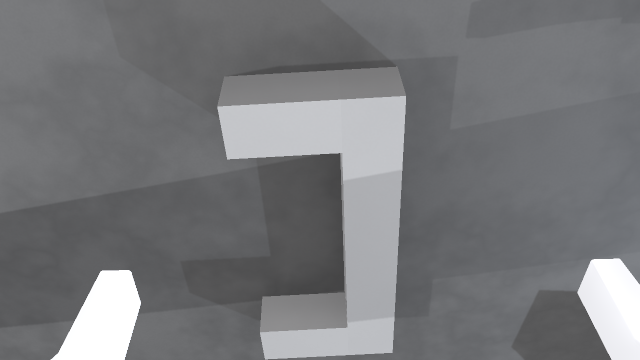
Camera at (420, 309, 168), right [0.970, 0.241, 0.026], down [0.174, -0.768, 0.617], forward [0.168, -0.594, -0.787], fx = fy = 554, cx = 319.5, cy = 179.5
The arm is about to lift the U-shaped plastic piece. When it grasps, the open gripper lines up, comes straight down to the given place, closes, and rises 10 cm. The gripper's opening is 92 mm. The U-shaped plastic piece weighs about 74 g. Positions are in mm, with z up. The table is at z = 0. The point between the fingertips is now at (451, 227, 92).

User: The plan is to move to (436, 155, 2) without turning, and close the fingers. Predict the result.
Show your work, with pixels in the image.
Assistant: Open fingertips: (141, 228) and (369, 223)
Their height above the table: 2 mm
Way in: a finger hits the U-shaped plastic piece at (387, 262).
Answer: A finger hits the U-shaped plastic piece on the way in.
